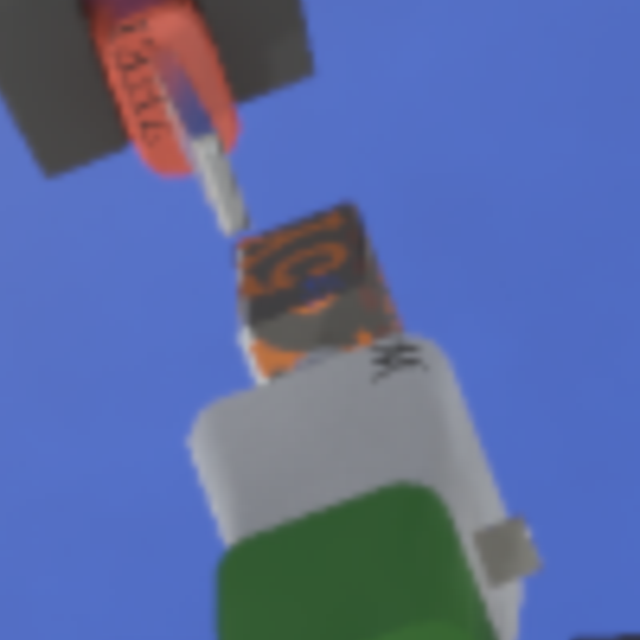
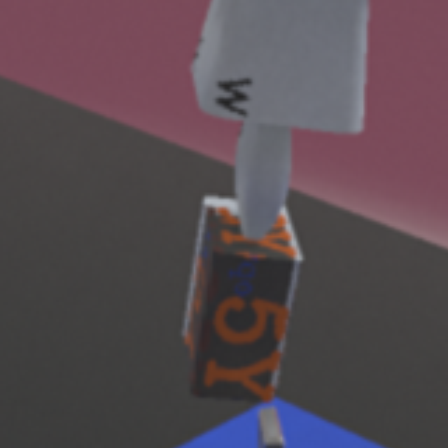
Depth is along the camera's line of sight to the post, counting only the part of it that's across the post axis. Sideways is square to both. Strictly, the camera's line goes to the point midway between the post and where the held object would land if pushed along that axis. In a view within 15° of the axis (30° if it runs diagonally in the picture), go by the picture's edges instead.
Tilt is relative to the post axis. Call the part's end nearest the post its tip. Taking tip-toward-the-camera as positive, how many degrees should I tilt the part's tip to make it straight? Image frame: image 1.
7 degrees

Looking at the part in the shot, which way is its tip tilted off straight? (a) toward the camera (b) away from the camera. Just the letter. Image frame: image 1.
b

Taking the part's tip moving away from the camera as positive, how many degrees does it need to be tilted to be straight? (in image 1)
-7°

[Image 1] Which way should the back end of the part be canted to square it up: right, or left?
It should be canted right.

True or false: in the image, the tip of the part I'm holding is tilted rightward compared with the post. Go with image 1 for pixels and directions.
True

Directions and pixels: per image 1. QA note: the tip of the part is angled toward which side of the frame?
Right

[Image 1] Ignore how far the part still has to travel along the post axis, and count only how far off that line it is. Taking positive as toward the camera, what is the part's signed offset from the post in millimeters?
-12 mm

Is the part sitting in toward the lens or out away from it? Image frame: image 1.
out

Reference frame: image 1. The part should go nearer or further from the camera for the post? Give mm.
Nearer, 12 mm.

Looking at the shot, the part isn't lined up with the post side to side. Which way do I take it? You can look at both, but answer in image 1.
Left

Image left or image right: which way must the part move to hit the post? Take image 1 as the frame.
Image left

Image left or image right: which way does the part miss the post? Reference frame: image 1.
Image right
